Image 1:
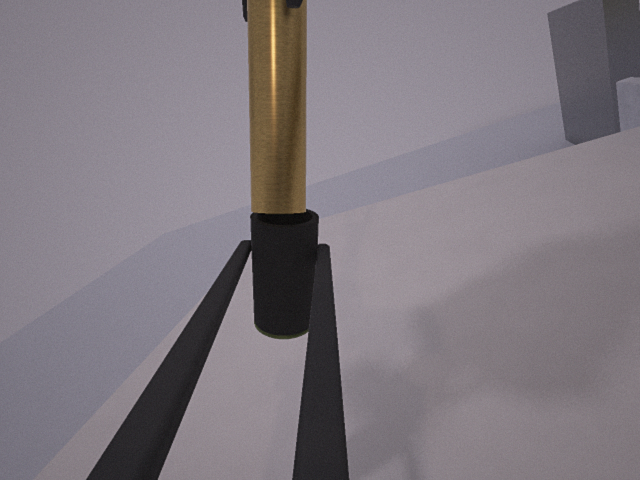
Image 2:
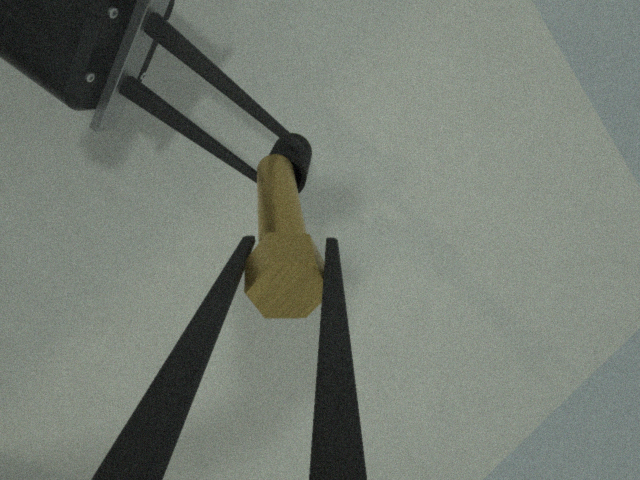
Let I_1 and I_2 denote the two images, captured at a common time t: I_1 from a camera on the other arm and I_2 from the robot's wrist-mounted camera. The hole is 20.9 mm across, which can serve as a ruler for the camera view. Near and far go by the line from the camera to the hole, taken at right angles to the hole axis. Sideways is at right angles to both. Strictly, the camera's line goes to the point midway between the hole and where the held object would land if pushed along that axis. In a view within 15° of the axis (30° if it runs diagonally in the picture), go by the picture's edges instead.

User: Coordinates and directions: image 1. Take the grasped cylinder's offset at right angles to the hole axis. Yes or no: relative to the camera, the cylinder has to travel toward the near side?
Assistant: No

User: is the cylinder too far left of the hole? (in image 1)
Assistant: yes

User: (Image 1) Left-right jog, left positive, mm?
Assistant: -2.2 mm

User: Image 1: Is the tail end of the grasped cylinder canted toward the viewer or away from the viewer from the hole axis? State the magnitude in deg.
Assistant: Away, 13°

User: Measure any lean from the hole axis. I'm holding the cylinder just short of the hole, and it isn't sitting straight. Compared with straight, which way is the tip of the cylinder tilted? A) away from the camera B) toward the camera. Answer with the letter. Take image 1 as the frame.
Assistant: B

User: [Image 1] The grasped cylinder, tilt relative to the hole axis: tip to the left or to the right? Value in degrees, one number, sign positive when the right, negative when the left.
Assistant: 0
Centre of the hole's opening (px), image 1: [284, 215]
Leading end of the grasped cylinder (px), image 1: [278, 211]
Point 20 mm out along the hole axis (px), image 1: [284, 162]
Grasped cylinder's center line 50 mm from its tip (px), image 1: [277, 61]
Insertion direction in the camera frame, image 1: [-0.04, 0.93, 0.37]
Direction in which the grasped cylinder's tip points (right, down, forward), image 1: [-0.01, 0.99, 0.16]
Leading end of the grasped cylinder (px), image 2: [275, 171]
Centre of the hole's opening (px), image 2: [283, 177]
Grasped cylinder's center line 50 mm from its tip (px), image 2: [281, 222]
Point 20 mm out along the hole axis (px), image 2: [277, 191]
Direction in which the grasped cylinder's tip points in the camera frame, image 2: [-0.15, -0.59, 0.80]
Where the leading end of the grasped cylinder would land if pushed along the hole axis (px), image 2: [276, 169]
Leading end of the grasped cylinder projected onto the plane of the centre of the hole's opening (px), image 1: [278, 220]

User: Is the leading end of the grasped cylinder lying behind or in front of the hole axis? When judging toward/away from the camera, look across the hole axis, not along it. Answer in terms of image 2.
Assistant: In front

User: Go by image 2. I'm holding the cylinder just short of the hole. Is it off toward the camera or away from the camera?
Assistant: It's off toward the camera.

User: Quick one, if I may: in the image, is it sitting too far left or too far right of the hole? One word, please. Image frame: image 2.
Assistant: left

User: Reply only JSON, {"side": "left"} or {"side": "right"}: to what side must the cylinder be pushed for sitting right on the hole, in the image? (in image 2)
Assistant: {"side": "right"}
